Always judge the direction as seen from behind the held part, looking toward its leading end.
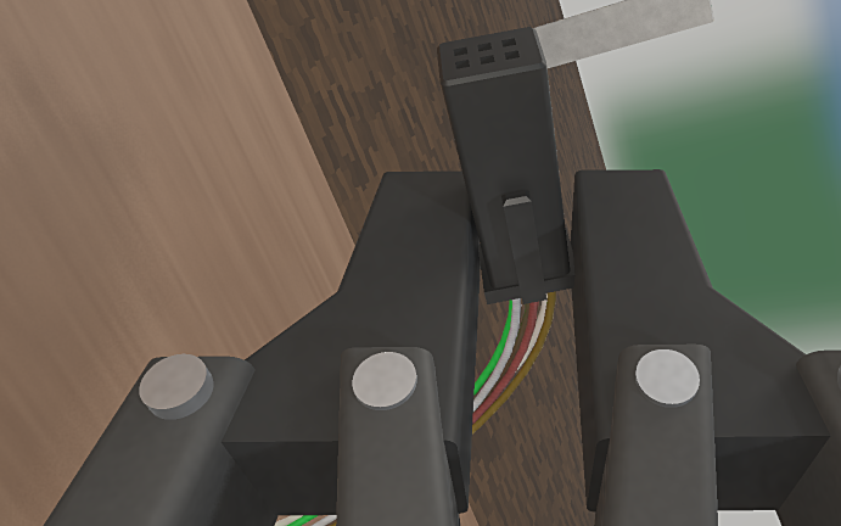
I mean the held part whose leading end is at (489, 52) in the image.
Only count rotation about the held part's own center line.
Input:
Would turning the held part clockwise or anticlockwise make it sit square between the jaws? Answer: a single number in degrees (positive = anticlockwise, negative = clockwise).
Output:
7.9
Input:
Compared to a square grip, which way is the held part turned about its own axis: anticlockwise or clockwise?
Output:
clockwise
